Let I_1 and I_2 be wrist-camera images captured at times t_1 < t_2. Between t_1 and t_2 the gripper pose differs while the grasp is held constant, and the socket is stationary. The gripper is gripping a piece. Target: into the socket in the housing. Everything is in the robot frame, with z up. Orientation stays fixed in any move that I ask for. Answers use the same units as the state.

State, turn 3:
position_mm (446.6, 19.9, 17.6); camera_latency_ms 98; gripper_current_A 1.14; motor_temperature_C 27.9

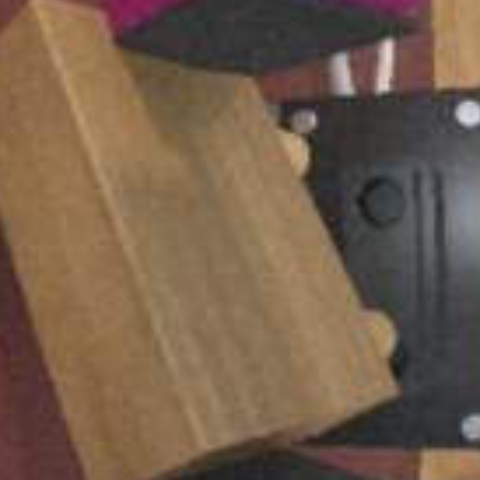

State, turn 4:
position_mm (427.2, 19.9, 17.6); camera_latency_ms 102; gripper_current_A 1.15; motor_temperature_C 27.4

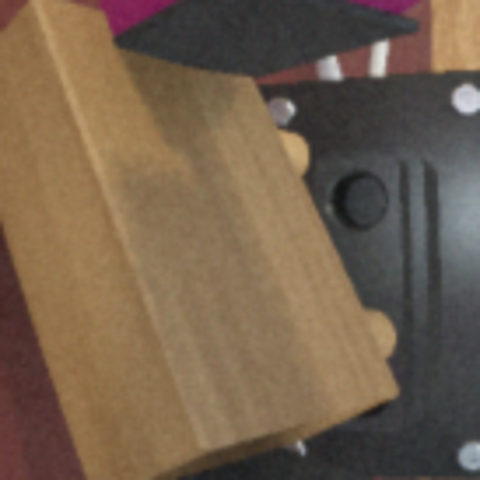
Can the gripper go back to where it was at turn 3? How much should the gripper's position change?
(19.4, 0.0, 0.0)
